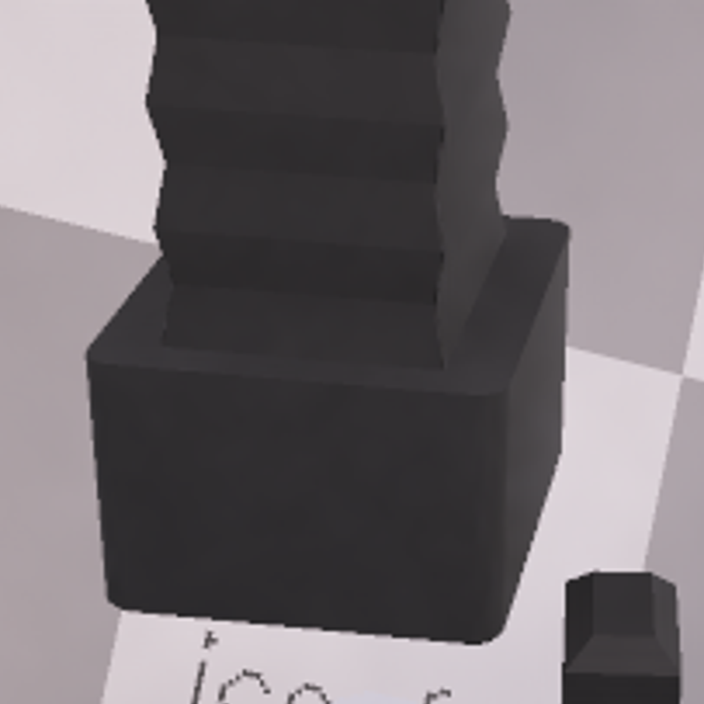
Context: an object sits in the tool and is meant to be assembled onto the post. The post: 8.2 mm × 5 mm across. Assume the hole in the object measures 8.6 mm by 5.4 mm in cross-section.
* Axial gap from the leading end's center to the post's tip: 1.2 mm
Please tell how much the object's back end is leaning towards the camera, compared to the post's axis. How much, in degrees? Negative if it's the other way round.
0.0
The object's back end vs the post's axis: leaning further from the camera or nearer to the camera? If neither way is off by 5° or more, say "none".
none
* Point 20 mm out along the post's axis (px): [648, 149]
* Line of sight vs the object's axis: 63.3°
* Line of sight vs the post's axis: 61.5°
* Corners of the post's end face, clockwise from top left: [593, 571], [651, 573], [654, 636], [593, 634]
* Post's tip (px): [623, 603]
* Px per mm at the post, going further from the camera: 11.0
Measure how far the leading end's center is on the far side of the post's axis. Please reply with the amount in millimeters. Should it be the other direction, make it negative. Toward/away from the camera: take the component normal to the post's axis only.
4.7
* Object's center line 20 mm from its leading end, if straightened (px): [339, 74]
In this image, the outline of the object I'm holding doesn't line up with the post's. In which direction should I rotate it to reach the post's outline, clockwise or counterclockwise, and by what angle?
Counterclockwise, 7.2°.
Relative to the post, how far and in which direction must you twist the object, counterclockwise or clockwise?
Twist it 7.2° counterclockwise.
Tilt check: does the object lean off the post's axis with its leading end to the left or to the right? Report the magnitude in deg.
0.0°
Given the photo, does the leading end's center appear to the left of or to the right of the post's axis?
Left
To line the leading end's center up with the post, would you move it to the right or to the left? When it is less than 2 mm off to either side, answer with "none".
Right
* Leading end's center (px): [348, 523]
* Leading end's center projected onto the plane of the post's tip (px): [349, 548]
